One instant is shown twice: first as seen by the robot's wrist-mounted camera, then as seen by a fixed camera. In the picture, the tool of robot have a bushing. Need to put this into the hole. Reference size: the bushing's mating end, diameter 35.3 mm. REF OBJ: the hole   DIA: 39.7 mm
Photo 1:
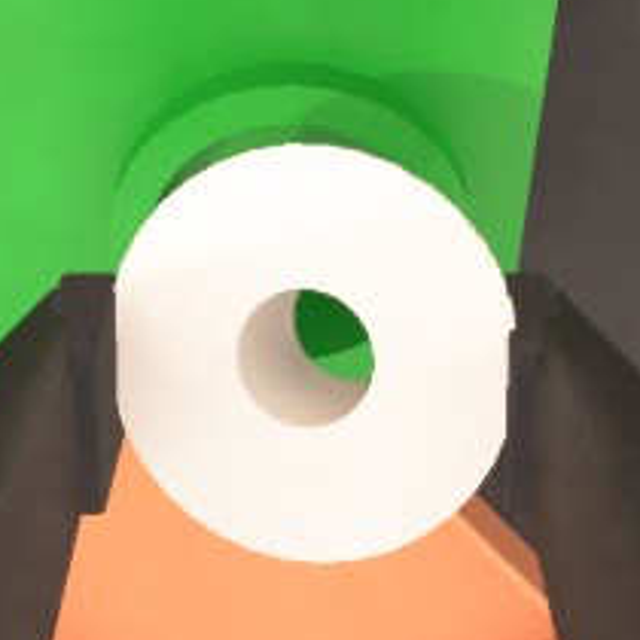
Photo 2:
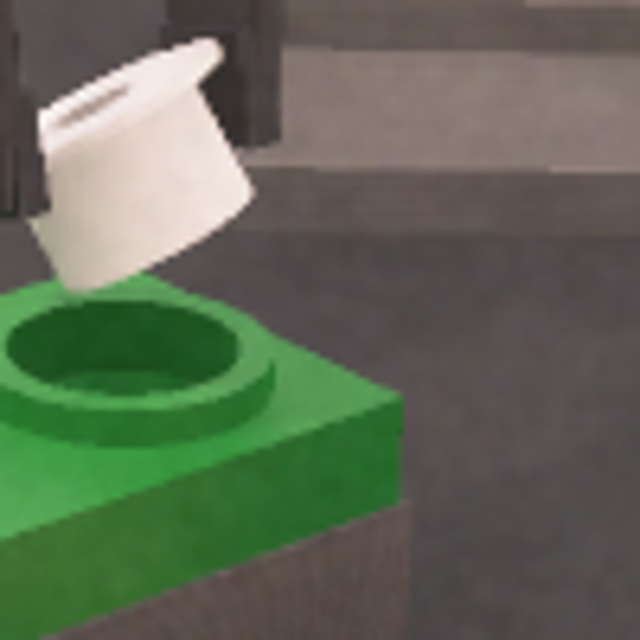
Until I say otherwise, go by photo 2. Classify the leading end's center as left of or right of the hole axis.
Right
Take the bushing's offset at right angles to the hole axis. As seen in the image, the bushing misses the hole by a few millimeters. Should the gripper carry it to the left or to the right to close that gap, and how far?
To the left, 5.7 mm
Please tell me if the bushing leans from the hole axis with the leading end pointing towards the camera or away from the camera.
Towards
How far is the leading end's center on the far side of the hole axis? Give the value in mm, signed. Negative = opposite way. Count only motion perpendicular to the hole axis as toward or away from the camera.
+5.9
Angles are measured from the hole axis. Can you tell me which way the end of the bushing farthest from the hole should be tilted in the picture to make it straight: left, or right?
Right
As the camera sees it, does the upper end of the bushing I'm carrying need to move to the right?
Yes
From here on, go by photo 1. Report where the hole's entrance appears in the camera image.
x=290, y=249
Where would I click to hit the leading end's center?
x=353, y=320
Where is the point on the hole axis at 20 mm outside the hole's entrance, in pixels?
x=289, y=337
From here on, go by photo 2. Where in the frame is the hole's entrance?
x=123, y=346
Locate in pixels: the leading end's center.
x=158, y=239
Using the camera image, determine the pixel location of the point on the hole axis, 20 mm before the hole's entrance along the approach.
x=124, y=236
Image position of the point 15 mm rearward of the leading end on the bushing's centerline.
x=116, y=160
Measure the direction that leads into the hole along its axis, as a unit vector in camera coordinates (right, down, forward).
[-0.04, 0.89, 0.45]
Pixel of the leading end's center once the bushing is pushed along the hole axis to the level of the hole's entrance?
x=157, y=333
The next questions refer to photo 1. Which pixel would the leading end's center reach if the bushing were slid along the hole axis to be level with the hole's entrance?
x=349, y=245
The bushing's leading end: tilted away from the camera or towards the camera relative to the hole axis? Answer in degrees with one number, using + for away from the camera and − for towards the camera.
+27
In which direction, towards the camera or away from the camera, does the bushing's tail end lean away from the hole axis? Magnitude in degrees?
27° towards
